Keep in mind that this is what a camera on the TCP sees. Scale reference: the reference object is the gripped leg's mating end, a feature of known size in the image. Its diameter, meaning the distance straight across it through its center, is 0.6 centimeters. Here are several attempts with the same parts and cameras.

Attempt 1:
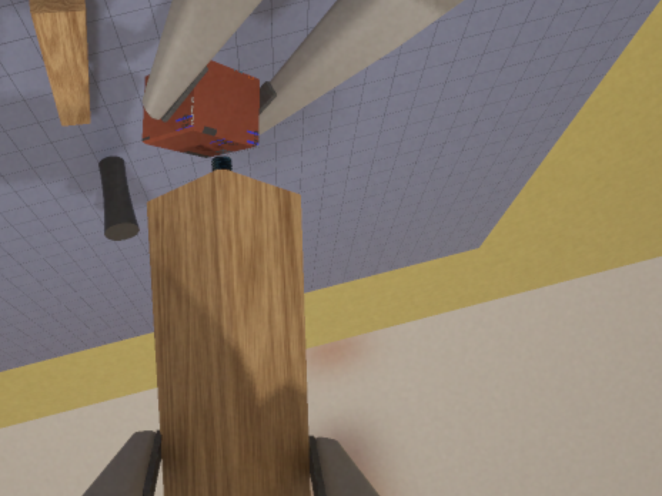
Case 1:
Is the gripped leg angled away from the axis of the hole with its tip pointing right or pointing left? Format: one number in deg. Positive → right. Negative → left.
-3
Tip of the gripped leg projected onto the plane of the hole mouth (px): (221, 149)
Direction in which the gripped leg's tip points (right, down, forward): [-0.03, -0.93, 0.37]

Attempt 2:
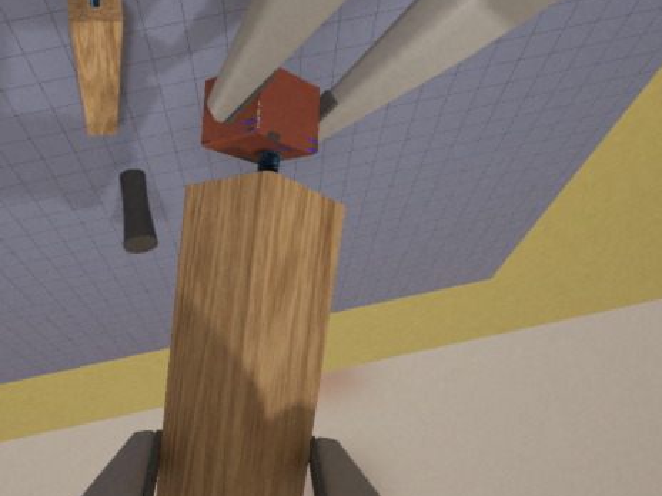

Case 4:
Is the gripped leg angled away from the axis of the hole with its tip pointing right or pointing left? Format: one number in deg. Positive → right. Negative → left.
4
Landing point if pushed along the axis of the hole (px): (270, 148)
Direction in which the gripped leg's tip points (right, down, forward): [0.14, -0.95, 0.28]

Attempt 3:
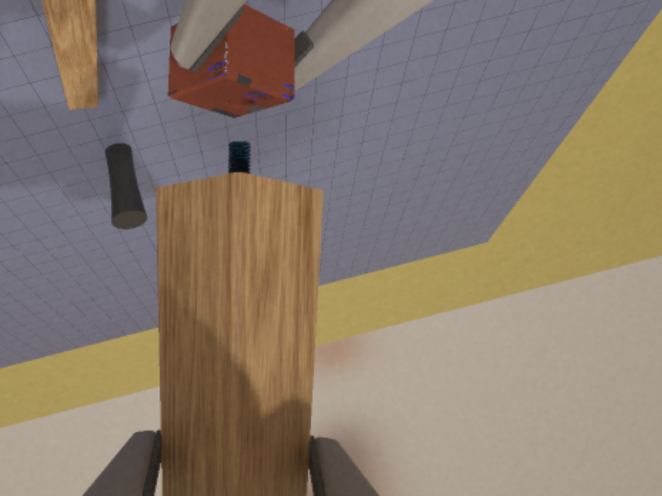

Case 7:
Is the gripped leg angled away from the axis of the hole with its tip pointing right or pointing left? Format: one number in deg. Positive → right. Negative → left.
0
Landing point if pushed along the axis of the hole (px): (240, 103)
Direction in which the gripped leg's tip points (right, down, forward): [0.02, -0.98, 0.18]

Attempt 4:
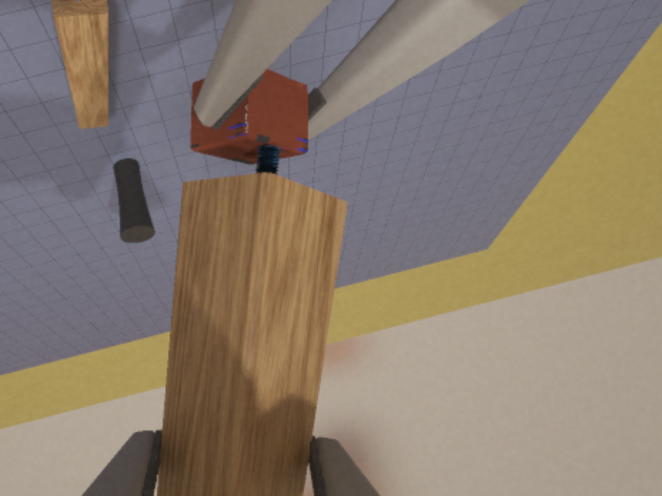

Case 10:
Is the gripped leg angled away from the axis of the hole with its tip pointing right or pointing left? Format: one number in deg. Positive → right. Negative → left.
6
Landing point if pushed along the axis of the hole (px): (269, 146)
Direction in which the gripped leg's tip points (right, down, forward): [0.13, -0.97, 0.21]

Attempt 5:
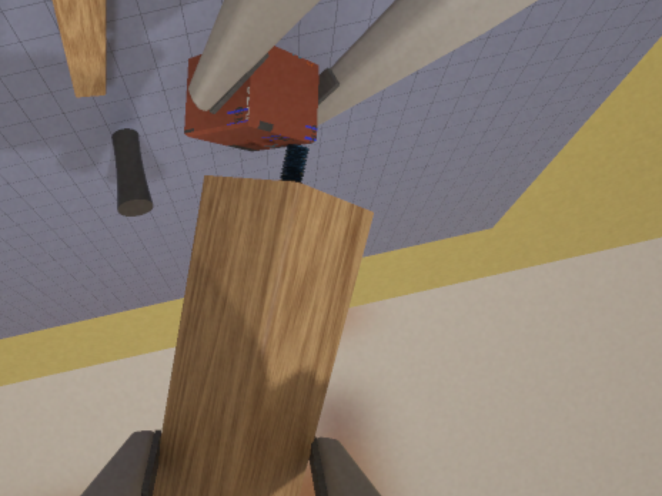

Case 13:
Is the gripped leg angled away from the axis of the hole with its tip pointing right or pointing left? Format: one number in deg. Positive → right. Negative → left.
10
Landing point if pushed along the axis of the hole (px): (298, 144)
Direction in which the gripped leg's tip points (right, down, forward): [0.22, -0.97, 0.11]

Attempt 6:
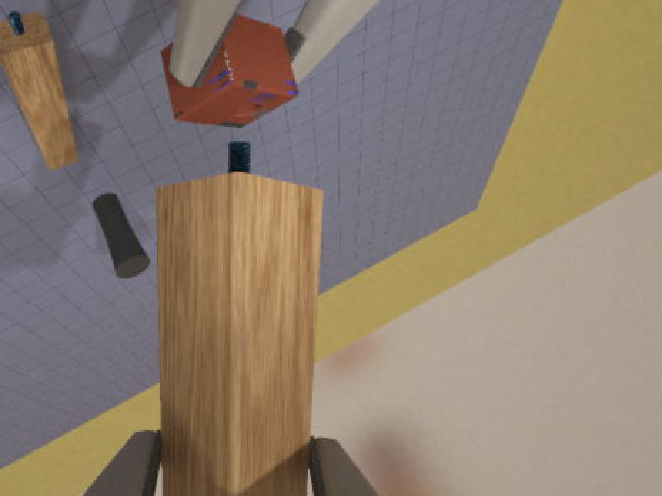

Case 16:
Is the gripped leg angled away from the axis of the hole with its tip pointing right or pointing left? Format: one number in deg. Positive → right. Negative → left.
14
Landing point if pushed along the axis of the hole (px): (233, 115)
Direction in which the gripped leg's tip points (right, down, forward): [0.02, -0.98, 0.18]

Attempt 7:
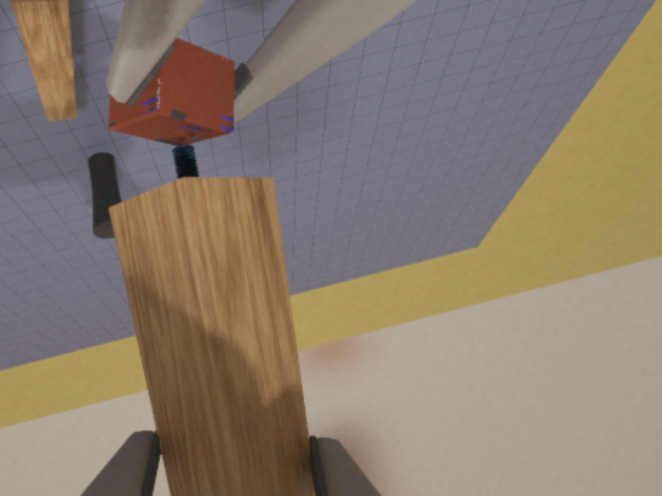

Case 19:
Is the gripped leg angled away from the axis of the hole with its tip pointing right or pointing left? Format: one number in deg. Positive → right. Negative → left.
-12
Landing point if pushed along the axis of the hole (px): (183, 132)
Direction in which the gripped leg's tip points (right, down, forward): [-0.18, -0.97, 0.17]

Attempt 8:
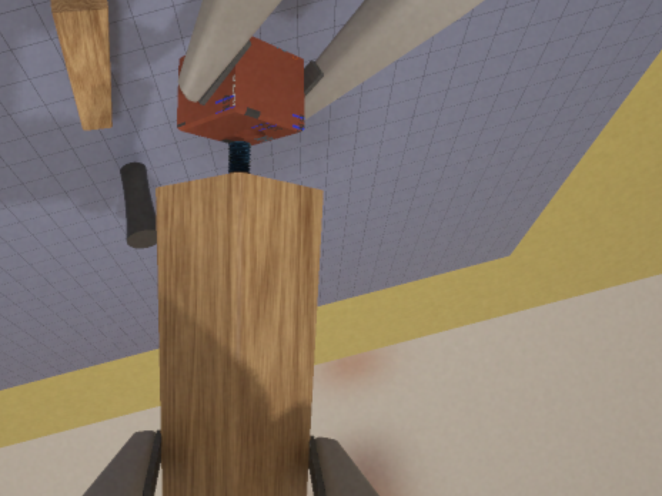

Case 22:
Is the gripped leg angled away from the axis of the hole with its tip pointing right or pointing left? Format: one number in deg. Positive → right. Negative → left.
0
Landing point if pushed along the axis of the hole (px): (239, 134)
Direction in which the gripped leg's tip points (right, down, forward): [0.02, -0.98, 0.18]
